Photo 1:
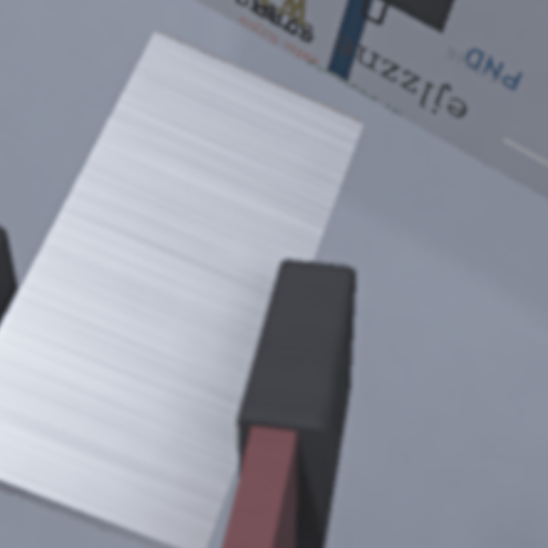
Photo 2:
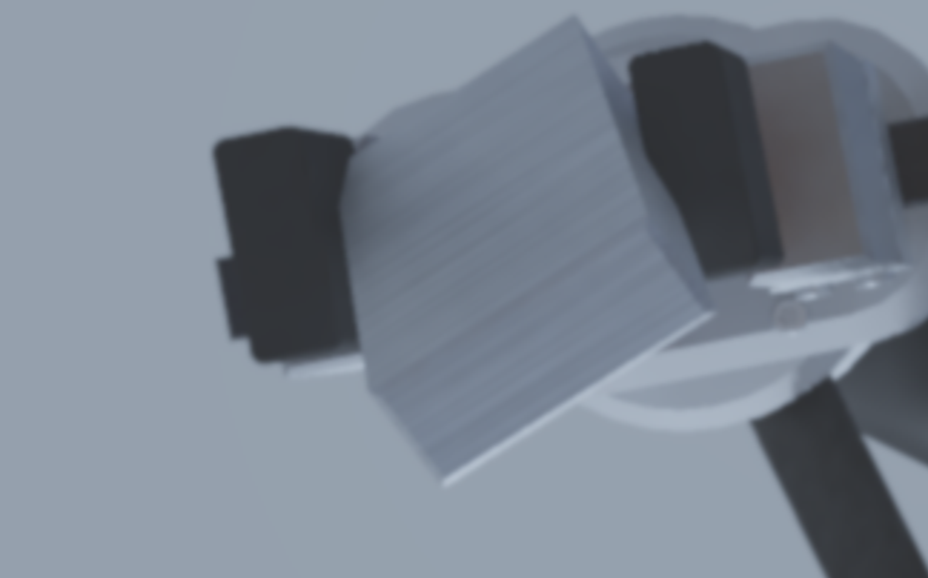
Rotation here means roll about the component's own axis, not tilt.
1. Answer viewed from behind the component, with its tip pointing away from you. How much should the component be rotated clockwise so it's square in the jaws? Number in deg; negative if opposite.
-18

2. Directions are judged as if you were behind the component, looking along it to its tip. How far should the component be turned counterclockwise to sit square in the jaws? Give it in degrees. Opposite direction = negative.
+18

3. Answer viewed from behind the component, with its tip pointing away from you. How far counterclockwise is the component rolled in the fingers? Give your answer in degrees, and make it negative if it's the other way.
-18

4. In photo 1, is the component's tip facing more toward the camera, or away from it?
away
